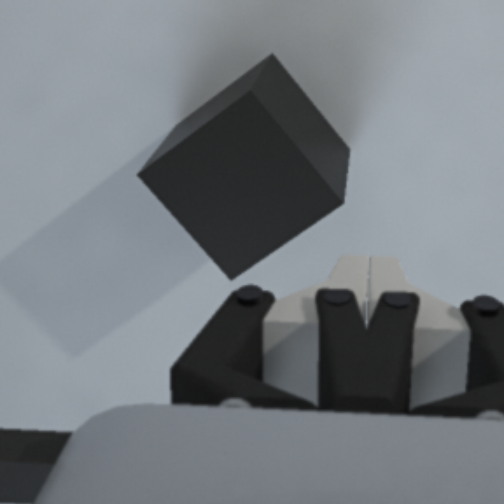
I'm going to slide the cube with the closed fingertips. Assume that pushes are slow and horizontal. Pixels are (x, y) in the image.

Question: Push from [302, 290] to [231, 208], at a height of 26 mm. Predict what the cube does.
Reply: It slides, and turns clockwise by about 35° (seen from above).
